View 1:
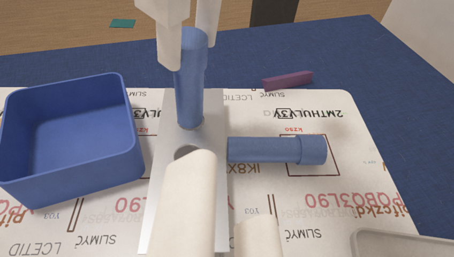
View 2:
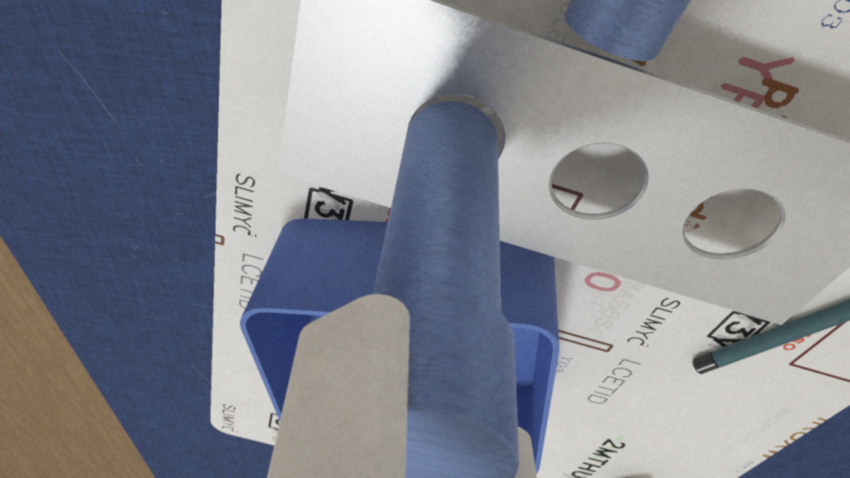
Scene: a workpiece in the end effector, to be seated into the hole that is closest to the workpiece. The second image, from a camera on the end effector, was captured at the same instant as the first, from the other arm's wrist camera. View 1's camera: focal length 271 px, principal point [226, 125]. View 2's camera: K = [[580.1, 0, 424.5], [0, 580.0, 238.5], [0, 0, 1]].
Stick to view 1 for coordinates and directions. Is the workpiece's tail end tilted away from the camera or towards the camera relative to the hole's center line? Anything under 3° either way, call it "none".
none

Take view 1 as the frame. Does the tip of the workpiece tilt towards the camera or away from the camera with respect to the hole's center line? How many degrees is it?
2° away

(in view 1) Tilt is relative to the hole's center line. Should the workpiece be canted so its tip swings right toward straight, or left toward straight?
Right

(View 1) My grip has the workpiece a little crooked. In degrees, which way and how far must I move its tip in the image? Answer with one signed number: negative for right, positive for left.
-2°

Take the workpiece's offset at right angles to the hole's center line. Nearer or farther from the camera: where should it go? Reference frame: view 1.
nearer

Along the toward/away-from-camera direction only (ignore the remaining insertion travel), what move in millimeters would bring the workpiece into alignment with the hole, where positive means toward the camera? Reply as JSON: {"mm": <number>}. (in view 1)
{"mm": 1}
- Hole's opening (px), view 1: [190, 120]
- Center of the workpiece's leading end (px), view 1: [190, 118]
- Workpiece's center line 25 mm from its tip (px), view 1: [189, 104]
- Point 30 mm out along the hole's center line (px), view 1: [189, 103]
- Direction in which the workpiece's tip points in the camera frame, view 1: [-0.09, 0.62, 0.78]
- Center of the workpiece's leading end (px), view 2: [451, 142]
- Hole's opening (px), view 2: [455, 138]
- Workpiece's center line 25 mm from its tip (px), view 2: [447, 186]
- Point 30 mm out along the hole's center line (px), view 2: [447, 192]
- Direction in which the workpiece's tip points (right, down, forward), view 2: [0.09, -0.66, 0.75]
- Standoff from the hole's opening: 2 mm
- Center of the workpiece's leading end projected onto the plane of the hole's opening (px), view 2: [452, 139]
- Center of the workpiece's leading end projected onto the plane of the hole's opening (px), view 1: [190, 119]

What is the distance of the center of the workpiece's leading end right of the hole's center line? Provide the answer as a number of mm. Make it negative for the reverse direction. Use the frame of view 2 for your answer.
-1

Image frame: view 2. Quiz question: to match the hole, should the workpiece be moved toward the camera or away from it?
Toward it

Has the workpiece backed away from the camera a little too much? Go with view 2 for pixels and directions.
Yes
